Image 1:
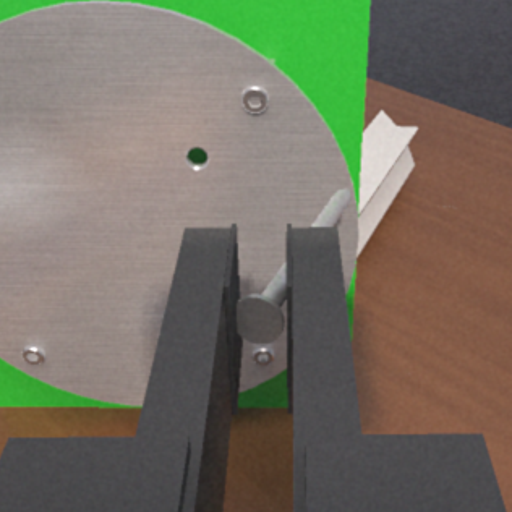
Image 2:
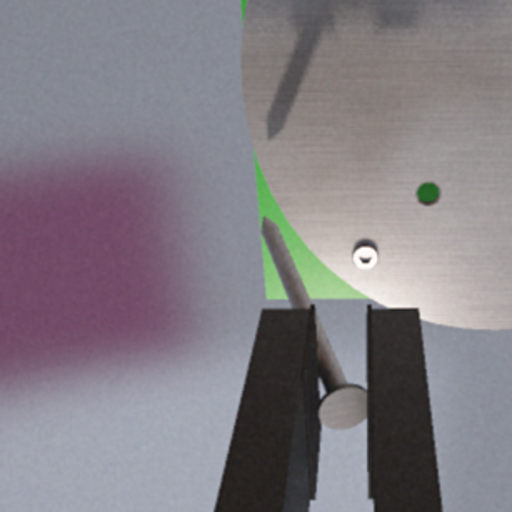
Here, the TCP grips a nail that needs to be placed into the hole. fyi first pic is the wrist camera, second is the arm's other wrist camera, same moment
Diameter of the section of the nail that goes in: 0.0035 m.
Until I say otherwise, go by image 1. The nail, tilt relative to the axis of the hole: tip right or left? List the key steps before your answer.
Tip at (348, 189)
50 mm back along its center line: (274, 296)
If it were straight, that would be at (364, 337)
The difference has a component of 93.3 px left
At about 6.57 px/mm, that's 93.3 / 6.57 = 14.2 mm
Its tail end leans asin(14.2 / 50) = 16° that way, so its tip points right
Answer: Right
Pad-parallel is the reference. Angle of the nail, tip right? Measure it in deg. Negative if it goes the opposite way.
17
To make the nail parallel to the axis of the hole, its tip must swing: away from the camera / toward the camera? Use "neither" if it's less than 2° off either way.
Toward
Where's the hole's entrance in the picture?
(197, 158)
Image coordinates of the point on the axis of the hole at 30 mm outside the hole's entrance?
(178, 224)
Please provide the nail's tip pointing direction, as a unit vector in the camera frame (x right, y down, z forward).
[0.27, -0.45, 0.85]
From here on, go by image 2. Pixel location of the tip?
(264, 217)
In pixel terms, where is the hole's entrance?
(428, 193)
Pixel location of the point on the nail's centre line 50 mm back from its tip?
(330, 374)
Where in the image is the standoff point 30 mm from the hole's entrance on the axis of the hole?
(442, 250)
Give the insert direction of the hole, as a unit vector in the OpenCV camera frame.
[-0.04, -0.54, 0.84]
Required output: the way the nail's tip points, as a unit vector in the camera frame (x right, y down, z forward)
[-0.31, -0.62, 0.73]
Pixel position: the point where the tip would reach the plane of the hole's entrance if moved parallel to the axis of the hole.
(270, 192)
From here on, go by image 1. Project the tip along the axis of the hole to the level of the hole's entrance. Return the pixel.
(344, 160)
